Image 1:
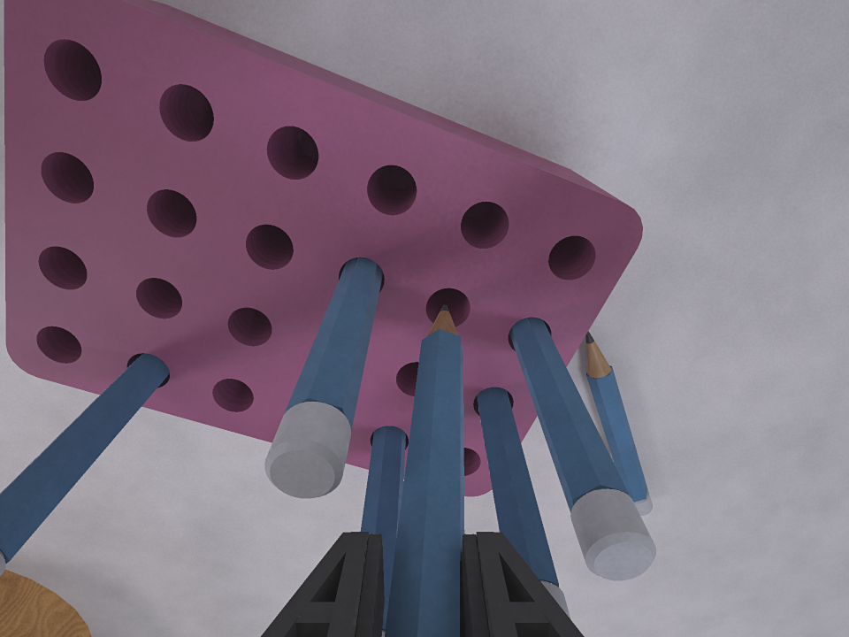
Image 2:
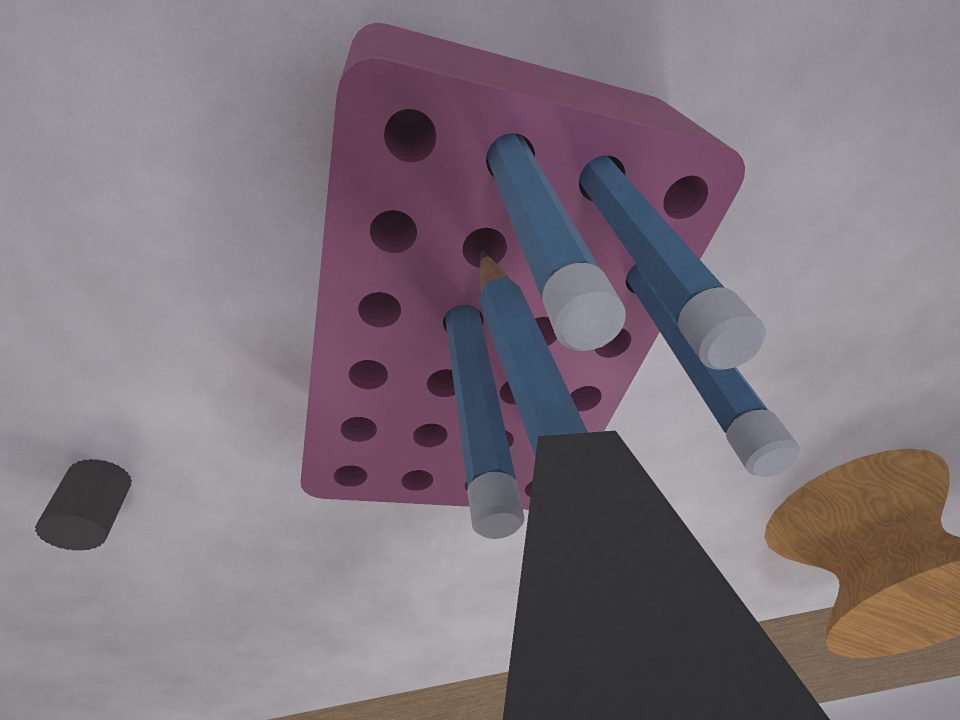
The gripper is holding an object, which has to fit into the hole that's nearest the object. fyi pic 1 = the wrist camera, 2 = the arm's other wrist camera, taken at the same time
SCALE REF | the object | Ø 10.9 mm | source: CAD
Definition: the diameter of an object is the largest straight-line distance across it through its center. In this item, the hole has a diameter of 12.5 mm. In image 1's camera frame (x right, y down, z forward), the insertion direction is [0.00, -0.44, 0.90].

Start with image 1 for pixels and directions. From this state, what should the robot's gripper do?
Tilt the object's back end 4° right and 4° towards the camera, pivoting on its leading end. Move the object 0.8 mm right and 0.9 mm away from the camera. Then push it straight in.
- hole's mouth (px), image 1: (448, 308)
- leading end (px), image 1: (444, 306)
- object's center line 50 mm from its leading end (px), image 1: (437, 437)
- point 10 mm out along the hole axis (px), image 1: (449, 325)
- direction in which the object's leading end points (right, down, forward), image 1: [0.07, -0.51, 0.86]
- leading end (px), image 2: (482, 252)
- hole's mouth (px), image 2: (484, 248)
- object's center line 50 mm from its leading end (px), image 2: (533, 375)
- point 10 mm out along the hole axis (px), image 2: (489, 266)
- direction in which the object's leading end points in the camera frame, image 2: [-0.21, -0.66, 0.72]
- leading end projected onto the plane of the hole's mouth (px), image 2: (482, 251)
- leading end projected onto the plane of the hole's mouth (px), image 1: (444, 305)
